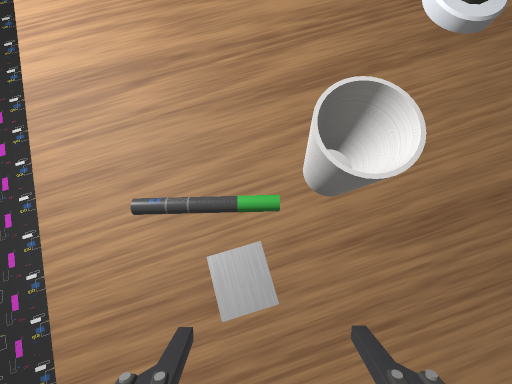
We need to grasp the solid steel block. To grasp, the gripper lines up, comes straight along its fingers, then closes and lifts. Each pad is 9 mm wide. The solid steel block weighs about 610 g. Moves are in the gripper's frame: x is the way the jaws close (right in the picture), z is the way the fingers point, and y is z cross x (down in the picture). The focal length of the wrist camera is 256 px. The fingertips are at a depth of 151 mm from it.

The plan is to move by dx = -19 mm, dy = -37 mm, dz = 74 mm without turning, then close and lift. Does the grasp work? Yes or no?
No

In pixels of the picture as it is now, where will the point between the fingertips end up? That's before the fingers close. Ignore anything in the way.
(244, 237)

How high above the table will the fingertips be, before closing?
28 mm

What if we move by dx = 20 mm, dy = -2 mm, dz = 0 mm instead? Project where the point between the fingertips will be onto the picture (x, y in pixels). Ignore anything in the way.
(306, 329)

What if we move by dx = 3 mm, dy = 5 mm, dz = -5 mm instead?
(277, 347)

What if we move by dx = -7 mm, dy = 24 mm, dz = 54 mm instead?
(259, 318)

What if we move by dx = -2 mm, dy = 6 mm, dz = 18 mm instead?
(268, 324)

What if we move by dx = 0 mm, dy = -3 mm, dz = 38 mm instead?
(268, 296)

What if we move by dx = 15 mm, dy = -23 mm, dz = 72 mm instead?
(284, 253)

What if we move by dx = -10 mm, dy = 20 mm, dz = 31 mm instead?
(255, 330)
